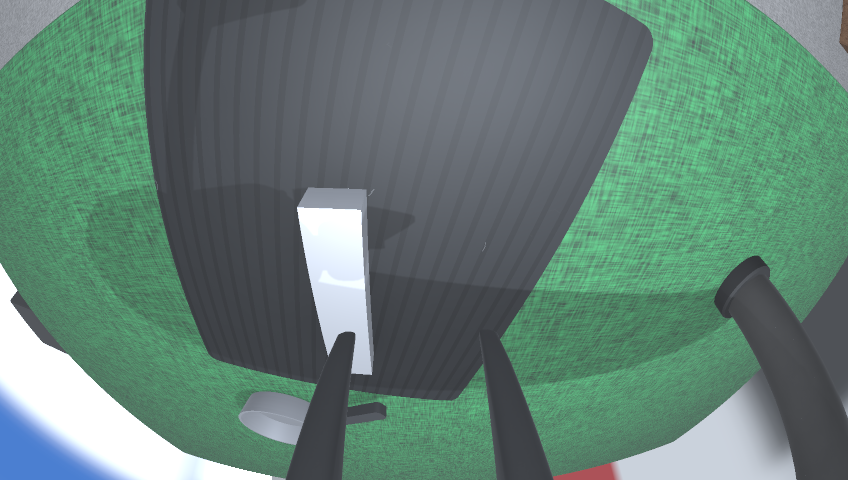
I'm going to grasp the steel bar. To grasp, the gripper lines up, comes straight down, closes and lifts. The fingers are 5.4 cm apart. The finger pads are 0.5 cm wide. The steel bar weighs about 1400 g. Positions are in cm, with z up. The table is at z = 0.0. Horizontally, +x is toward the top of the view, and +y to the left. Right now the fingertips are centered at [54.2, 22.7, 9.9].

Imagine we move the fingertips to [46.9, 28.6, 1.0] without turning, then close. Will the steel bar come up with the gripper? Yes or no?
Yes

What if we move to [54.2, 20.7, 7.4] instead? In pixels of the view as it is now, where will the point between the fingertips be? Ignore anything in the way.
[458, 293]

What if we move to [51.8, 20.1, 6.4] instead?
[464, 309]

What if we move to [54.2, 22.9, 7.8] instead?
[413, 299]

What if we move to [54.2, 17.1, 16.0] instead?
[578, 458]

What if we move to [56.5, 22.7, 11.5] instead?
[416, 331]

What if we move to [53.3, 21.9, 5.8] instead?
[432, 283]

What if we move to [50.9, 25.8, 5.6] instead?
[366, 309]

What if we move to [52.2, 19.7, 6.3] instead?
[472, 302]
